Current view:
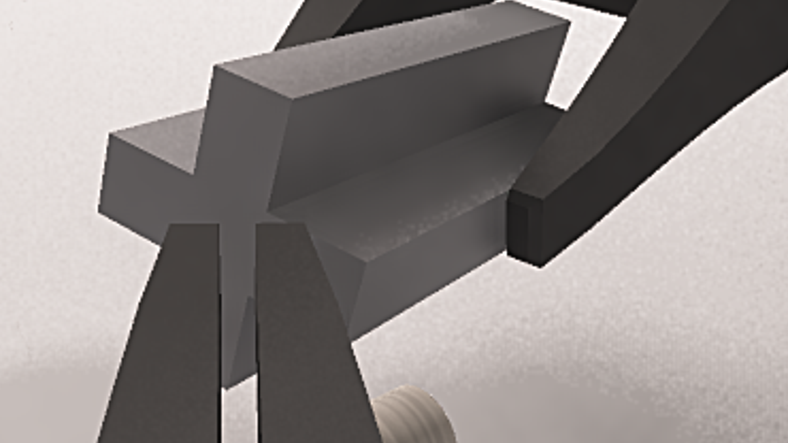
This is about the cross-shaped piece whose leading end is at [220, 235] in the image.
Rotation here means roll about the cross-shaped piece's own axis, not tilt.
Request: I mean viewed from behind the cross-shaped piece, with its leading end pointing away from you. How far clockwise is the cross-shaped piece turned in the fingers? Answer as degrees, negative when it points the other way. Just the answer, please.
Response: -4
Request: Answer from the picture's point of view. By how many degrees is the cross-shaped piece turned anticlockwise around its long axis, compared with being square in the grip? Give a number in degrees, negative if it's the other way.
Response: -4
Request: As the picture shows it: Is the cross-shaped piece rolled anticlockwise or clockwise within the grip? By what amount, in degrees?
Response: 4° clockwise
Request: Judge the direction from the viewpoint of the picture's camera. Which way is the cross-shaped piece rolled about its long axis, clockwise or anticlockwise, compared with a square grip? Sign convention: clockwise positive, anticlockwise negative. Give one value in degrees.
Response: +4
